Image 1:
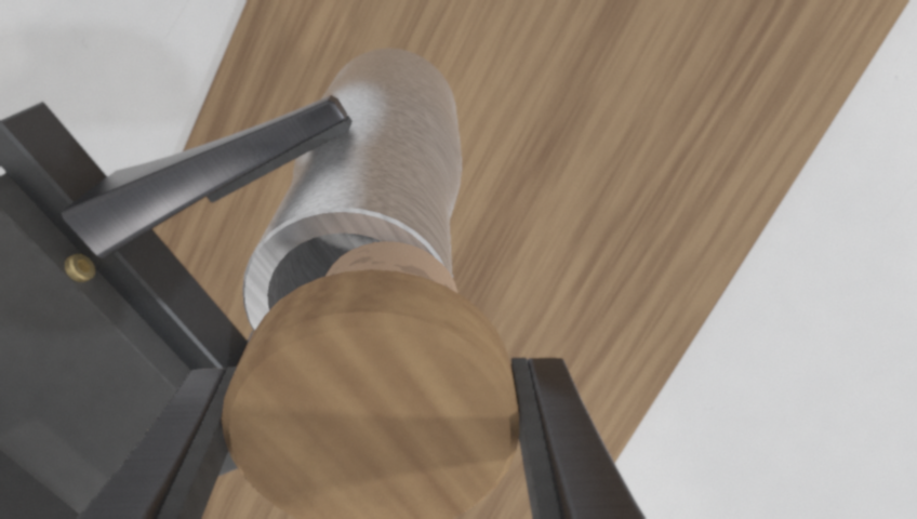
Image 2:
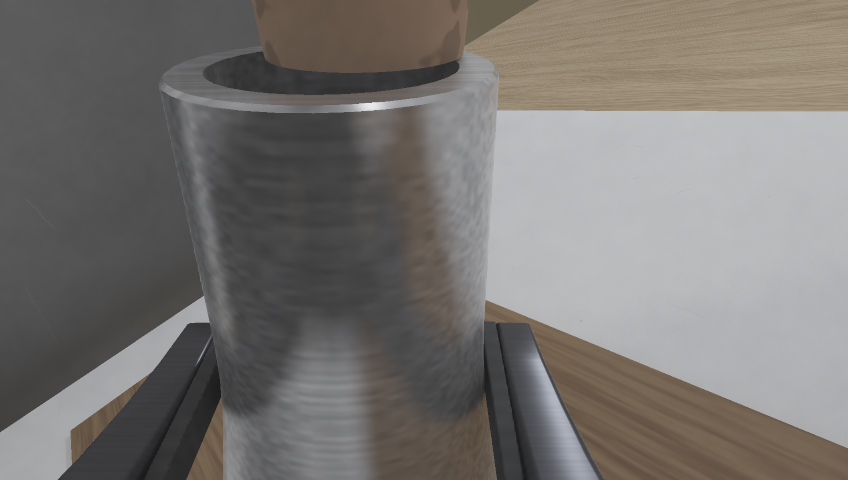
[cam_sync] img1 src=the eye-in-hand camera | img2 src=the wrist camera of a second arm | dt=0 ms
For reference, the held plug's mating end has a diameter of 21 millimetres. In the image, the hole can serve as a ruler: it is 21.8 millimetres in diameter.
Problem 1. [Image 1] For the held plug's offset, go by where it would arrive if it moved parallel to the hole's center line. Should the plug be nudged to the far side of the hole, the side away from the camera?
Yes
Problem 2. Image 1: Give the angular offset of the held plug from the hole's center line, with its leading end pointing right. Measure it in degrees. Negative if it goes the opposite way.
0
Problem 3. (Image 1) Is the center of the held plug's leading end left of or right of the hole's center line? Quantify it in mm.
5 mm right
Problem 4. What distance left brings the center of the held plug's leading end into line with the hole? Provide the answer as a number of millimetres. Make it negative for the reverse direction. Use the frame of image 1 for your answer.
5
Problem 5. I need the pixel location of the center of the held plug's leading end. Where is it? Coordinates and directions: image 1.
[389, 302]
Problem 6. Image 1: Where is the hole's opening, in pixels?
[348, 305]
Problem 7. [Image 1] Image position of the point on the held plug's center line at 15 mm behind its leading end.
[380, 373]
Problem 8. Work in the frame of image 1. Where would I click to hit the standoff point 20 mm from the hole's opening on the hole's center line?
[326, 405]
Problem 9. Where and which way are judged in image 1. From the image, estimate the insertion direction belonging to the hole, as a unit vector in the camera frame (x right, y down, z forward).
[-0.03, -0.47, 0.88]
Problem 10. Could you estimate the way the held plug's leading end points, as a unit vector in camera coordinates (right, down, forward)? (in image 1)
[-0.03, -0.47, 0.88]
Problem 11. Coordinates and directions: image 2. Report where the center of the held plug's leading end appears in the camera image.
[365, 52]
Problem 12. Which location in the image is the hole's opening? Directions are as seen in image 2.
[334, 65]
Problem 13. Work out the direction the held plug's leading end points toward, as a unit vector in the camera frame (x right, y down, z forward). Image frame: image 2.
[0.01, 0.88, 0.47]
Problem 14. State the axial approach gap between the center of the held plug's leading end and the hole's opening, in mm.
0
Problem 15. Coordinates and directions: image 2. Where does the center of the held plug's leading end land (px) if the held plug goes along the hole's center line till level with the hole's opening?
[365, 54]
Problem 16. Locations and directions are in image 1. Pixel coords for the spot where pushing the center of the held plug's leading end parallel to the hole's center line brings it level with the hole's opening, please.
[390, 302]
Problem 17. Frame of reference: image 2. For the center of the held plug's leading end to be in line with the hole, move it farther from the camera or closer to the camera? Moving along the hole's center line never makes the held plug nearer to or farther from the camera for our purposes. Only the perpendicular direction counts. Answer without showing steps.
Closer
